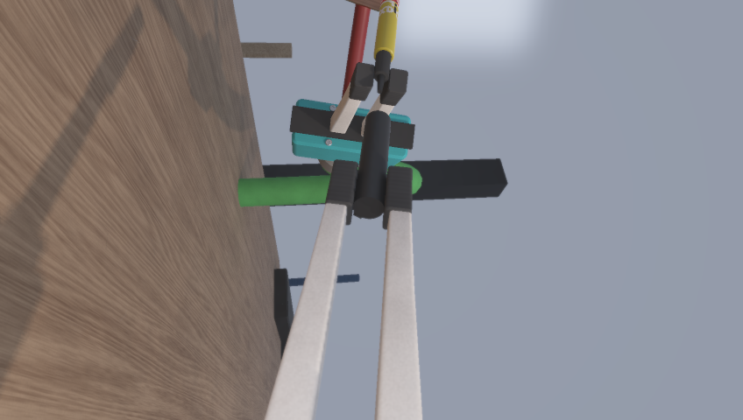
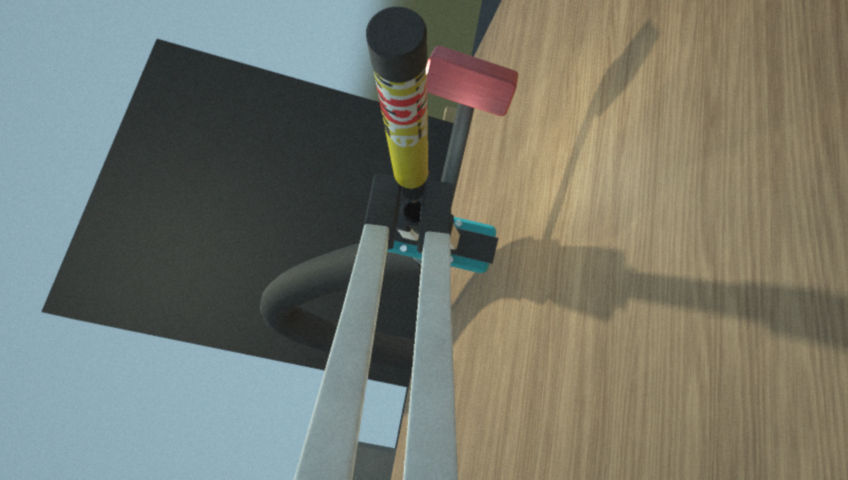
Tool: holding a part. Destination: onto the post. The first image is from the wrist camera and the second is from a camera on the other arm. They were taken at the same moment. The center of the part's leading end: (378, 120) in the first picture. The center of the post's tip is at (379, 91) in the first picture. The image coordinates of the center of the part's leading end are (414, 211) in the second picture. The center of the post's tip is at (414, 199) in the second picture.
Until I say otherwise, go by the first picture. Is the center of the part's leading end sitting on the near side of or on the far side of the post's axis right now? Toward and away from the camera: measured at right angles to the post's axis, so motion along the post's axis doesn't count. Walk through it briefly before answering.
The first picture: leading end at (378, 120), post at (379, 91)
The second picture: leading end at (414, 211), post at (414, 199)
Let g be the gap along the axis, d the offset away from the first picture's camera, and s the offset to the right in the first picture
s ≈ 1.0 mm
In the first picture it looks 13.0 mm out along the axis: 0.66 g + 0.75 d = 13.0
In the second picture it looks 4.8 mm out along the axis: 0.32 g + 0.89 d - 0.32 s = 4.8
Solving: g = 22.3 mm, d = -2.2 mm
Answer: near side
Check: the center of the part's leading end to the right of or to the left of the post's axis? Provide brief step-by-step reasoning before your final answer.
Leading end at (378, 120), post at (379, 91)
Gap along the axis ≈ 21.8 mm
Pushed straight on, it lands at (381, 88)
Its miss has a component of 2.0 px right
Scale that way ≈ 2.05 px/mm
Offset = 2.0 / 2.05 = 1.0 mm
Answer: right
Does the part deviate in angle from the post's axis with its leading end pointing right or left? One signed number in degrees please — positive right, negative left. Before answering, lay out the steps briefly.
Leading end at (378, 120)
50 mm back along its center line: (369, 196)
If it were straight, that would be at (367, 211)
The difference has a component of 0.1 px right
At about 2.58 px/mm, that's 0.1 / 2.58 = 0.0 mm
Its rear end leans asin(0.0 / 50) = 0° that way
Answer: 0
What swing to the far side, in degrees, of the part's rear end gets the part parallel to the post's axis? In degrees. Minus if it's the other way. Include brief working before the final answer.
Leading end at (378, 120)
50 mm back along its center line: (369, 196)
If it were straight, that would be at (367, 211)
The difference has a component of 13.4 px to the near side
At about 1.44 px/mm, that's 13.4 / 1.44 = 9.3 mm
Its rear end leans asin(9.3 / 50) = 11° that way, so its leading end points to the far side
Answer: +11
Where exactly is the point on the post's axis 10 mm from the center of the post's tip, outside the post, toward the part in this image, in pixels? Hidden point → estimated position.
(377, 105)
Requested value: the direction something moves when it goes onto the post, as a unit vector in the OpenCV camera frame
[0.09, -0.83, 0.55]
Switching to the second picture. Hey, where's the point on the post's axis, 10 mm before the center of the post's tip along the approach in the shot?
(414, 208)
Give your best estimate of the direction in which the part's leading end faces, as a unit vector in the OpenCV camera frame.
[-0.06, -0.06, -1.00]
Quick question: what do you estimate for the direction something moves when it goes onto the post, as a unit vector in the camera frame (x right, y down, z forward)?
[-0.01, -0.24, -0.97]
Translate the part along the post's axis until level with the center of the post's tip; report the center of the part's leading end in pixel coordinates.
(412, 194)
